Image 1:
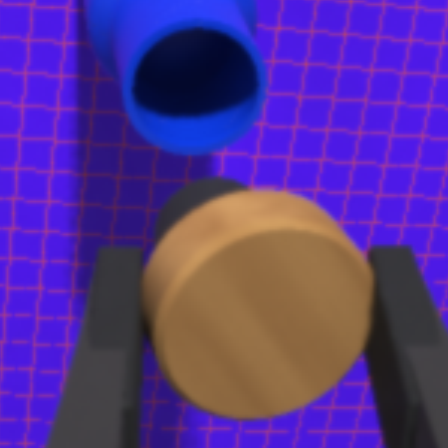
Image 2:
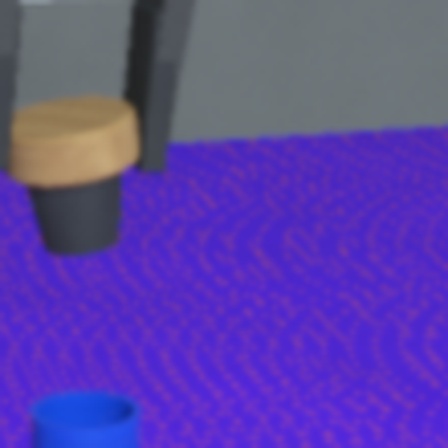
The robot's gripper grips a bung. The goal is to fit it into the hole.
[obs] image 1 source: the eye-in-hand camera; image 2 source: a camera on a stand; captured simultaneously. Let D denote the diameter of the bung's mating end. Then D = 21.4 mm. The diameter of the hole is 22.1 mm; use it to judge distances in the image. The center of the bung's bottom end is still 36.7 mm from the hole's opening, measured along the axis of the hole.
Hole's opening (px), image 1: (195, 88)
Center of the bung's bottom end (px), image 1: (210, 230)
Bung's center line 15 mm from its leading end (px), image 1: (239, 277)
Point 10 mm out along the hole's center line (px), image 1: (203, 110)
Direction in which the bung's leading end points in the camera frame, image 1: [-0.24, -0.29, 0.92]
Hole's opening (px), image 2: (85, 409)
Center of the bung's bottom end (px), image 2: (82, 242)
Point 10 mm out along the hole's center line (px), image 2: (84, 368)
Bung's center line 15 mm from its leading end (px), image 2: (73, 178)
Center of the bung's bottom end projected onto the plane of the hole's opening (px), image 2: (83, 396)
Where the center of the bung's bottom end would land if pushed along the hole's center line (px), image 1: (182, 132)
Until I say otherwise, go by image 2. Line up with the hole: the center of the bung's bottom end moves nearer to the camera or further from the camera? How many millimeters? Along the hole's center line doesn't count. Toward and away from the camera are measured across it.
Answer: 8.5 mm nearer
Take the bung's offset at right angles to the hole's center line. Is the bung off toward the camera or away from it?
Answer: away
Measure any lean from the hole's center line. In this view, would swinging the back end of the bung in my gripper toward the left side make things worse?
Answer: Yes
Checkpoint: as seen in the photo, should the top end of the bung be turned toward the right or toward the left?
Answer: right
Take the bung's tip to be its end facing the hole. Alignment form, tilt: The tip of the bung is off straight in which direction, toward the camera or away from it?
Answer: The tip is off straight by 4.0° away from the camera.
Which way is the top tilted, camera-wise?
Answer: Toward the camera.
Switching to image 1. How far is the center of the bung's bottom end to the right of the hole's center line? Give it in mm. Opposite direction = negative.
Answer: -4.5
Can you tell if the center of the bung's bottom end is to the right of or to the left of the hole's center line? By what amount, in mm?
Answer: 4.5 mm left
